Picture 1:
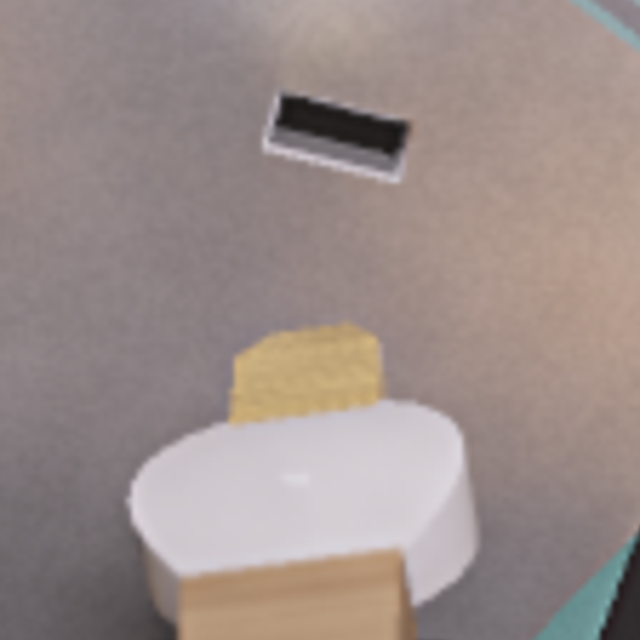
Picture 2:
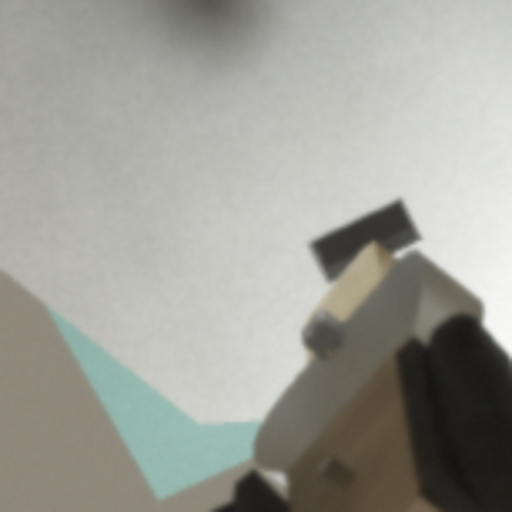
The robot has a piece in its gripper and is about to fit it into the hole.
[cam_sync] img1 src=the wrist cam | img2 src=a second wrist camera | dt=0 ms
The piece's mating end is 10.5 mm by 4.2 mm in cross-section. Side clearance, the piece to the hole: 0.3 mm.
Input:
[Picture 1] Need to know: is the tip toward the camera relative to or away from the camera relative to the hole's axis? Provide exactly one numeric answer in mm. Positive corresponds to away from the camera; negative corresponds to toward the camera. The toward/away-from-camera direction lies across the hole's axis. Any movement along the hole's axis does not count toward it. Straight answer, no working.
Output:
+5

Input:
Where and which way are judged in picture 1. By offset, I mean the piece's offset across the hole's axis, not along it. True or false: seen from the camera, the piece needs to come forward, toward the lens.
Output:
True

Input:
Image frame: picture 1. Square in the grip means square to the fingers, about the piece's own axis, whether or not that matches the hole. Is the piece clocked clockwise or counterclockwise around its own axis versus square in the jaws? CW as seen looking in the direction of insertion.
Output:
counterclockwise

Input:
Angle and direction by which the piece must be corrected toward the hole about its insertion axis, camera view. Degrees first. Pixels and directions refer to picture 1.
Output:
24° clockwise

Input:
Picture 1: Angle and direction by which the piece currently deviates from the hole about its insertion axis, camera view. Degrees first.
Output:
24° counterclockwise

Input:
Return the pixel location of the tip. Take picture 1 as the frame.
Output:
[312, 342]

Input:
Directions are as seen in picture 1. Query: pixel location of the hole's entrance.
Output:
[339, 136]

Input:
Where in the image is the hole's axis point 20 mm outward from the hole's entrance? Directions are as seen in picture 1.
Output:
[336, 240]

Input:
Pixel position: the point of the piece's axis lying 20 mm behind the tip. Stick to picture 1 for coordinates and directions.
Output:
[306, 478]

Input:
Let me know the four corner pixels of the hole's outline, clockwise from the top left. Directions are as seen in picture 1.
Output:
[282, 94], [411, 127], [395, 177], [268, 145]

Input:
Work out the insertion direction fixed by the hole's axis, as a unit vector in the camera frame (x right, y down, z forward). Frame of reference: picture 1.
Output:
[0.00, -0.47, 0.88]

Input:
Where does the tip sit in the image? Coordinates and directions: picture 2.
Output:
[354, 278]

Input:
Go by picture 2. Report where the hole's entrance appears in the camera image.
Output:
[364, 240]

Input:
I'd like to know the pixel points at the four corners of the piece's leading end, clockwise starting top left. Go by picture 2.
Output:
[364, 249], [382, 263], [344, 307], [325, 293]

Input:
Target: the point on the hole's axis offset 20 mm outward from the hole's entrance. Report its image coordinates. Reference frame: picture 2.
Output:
[374, 304]

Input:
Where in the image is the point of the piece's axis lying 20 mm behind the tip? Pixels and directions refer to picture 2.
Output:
[364, 357]

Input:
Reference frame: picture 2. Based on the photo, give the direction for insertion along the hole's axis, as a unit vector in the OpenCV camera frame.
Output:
[0.00, -0.31, 0.95]

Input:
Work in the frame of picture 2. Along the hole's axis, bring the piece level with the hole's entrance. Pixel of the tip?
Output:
[343, 196]

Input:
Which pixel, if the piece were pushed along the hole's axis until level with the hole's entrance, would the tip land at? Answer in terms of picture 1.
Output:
[319, 196]

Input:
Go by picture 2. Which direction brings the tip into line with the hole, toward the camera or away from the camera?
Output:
away

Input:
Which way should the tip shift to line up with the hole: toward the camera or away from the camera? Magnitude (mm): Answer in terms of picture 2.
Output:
5 mm away
